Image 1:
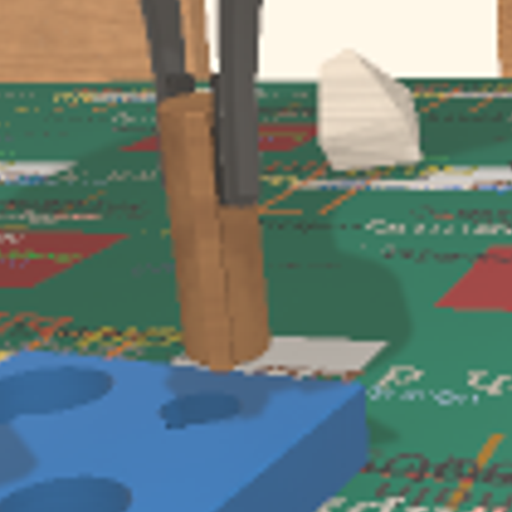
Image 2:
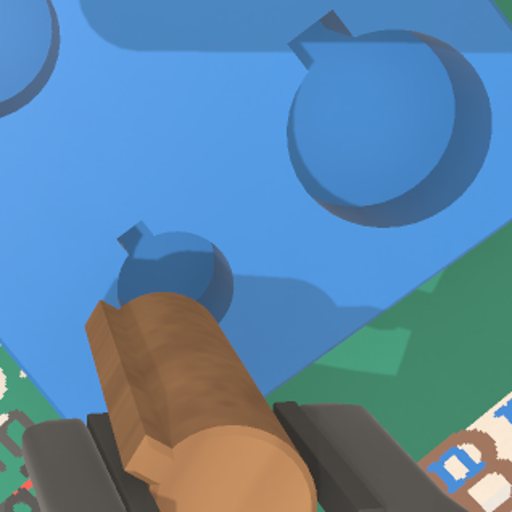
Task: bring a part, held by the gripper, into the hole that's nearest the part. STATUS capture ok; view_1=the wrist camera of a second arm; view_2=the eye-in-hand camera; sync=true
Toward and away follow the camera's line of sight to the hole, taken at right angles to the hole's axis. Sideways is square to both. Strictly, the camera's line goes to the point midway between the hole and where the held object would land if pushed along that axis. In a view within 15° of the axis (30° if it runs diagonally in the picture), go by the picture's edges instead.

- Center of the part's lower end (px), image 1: (228, 352)
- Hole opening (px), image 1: (201, 408)
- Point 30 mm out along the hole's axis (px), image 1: (185, 236)
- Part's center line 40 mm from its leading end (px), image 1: (203, 115)
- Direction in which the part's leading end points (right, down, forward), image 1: [0.07, 0.94, 0.32]
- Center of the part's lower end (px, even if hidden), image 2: (161, 349)
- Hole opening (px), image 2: (175, 287)
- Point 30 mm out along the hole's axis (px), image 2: (230, 375)
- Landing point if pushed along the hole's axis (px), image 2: (148, 321)
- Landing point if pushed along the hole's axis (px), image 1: (233, 408)

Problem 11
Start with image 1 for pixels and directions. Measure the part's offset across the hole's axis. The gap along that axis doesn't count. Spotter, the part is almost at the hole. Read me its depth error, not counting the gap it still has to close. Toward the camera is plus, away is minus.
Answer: +2 mm

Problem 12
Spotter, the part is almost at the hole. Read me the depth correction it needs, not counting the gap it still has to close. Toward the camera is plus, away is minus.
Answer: -2 mm

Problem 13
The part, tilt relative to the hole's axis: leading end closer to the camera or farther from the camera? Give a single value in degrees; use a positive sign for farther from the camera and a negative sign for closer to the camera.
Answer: 2.3

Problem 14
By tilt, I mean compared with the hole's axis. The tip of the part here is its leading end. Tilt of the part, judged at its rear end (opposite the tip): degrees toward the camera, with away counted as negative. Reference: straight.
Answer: 2.3°

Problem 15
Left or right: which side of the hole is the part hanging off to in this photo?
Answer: right

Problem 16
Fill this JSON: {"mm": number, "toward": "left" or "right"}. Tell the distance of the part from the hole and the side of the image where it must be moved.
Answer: {"mm": 5, "toward": "left"}

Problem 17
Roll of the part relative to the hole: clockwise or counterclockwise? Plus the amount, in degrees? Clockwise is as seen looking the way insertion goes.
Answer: Counterclockwise, 23.0°

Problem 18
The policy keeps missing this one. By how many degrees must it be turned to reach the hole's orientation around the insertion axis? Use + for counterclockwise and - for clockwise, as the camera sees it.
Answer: -23.0°

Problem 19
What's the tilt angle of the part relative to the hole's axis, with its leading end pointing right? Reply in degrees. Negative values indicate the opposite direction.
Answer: 0.9

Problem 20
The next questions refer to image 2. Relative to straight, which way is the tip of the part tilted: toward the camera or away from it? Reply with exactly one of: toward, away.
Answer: away
